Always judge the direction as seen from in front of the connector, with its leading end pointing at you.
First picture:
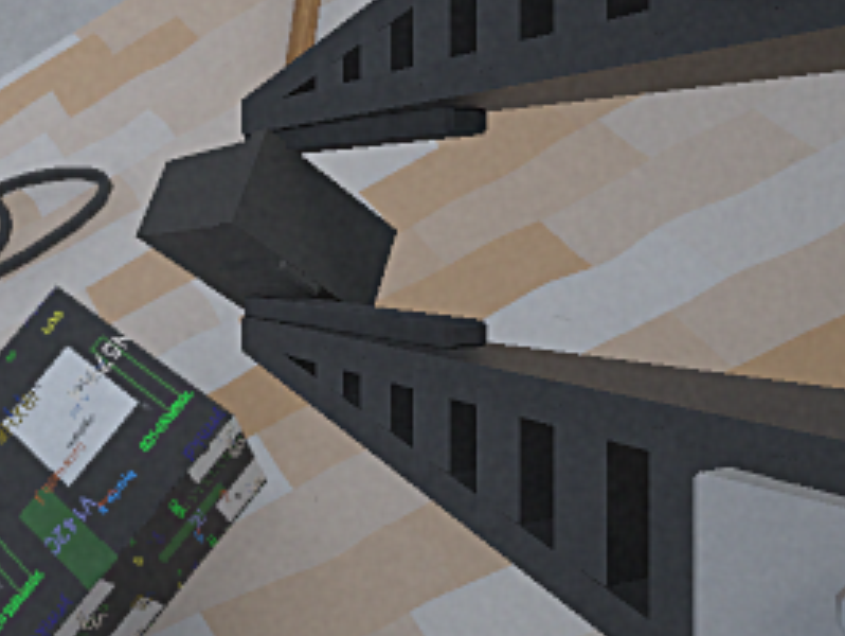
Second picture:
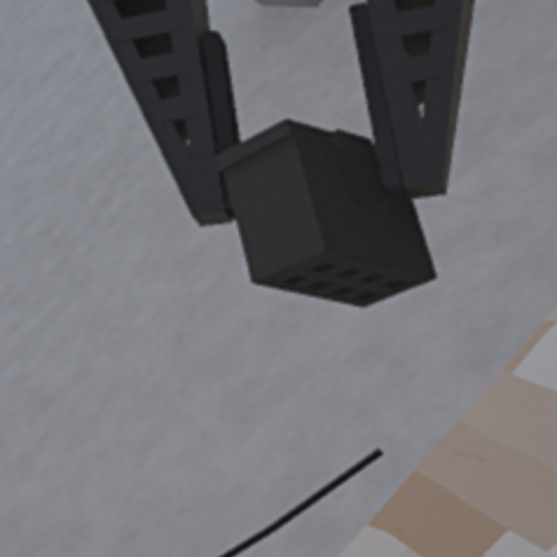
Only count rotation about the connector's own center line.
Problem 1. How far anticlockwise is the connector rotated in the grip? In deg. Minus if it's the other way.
+31
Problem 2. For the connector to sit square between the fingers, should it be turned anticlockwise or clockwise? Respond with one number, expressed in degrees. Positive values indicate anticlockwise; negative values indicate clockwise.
-31
